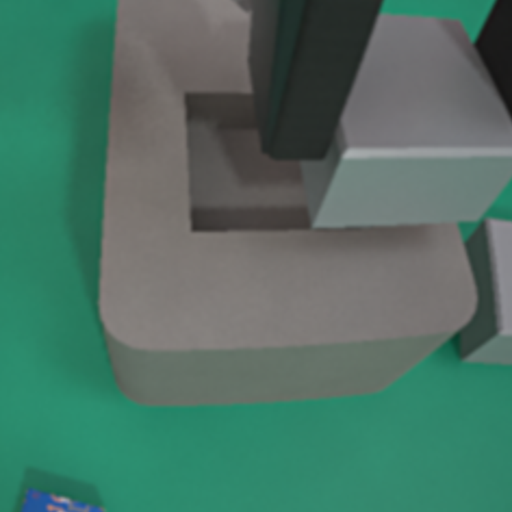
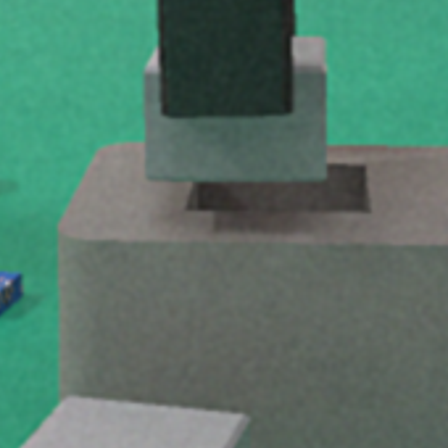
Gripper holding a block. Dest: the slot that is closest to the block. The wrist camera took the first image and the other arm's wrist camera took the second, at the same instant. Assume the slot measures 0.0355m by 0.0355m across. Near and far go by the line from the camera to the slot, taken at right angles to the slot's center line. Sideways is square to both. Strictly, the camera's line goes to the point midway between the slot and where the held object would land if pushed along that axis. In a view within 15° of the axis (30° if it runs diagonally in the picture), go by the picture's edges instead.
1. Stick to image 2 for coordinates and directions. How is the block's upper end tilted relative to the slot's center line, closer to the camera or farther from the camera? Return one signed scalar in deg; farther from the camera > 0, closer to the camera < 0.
0.5
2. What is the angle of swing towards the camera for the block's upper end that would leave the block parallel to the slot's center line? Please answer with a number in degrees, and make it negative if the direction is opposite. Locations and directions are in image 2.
0.5
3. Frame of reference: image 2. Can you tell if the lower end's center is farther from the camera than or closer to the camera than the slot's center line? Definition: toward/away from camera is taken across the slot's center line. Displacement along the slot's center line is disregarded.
closer
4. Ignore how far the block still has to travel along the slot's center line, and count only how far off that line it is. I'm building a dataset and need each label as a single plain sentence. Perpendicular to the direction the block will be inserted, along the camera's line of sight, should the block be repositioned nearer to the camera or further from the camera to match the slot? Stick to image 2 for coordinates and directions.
It should be repositioned further from the camera.
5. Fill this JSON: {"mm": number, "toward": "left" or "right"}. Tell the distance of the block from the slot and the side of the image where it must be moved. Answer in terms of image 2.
{"mm": 7.9, "toward": "right"}
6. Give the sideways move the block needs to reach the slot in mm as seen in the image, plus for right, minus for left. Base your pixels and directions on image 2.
+7.9 mm
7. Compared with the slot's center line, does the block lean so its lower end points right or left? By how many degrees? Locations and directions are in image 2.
right, 0.4°
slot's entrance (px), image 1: (273, 155)
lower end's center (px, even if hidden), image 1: (378, 153)
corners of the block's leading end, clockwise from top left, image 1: (289, 93), (425, 96), (470, 219), (315, 226)
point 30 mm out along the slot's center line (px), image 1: (302, 43)
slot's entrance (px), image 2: (280, 186)
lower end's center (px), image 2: (239, 160)
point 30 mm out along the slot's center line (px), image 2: (280, 39)
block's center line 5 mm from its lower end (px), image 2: (239, 134)
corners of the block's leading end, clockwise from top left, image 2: (166, 140), (320, 141), (320, 182), (150, 181)
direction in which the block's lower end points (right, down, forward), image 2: [0.00, 0.99, 0.12]
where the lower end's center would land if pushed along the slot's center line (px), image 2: (239, 211)
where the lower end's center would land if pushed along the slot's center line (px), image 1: (363, 183)
